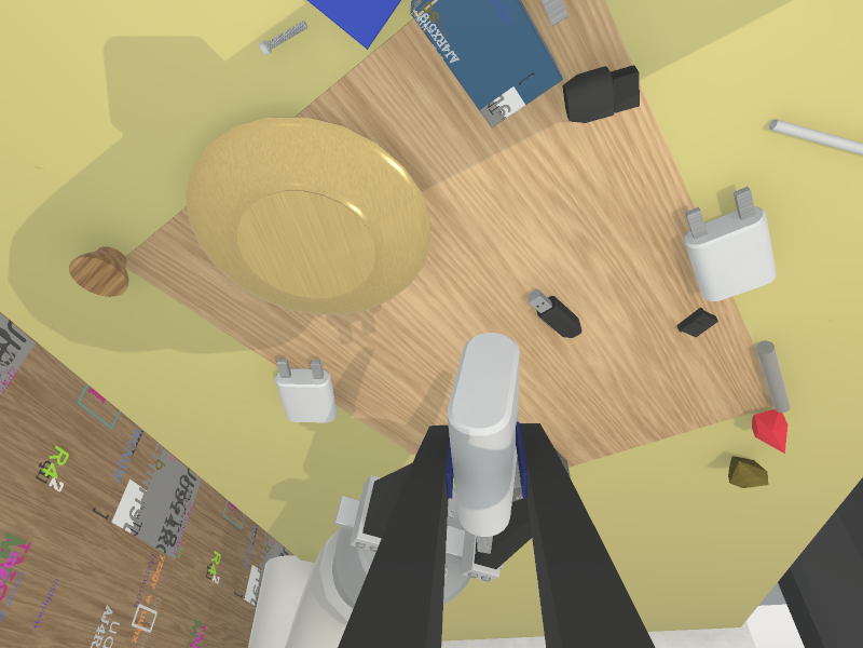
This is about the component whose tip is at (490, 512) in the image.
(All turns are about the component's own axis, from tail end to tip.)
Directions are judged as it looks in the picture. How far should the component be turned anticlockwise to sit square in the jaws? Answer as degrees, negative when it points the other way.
+10
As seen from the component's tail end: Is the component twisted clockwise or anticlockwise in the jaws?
Clockwise
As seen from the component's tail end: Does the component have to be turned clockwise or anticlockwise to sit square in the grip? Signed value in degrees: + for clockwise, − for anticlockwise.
-10
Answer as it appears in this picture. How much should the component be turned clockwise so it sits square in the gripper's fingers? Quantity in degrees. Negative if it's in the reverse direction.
-10
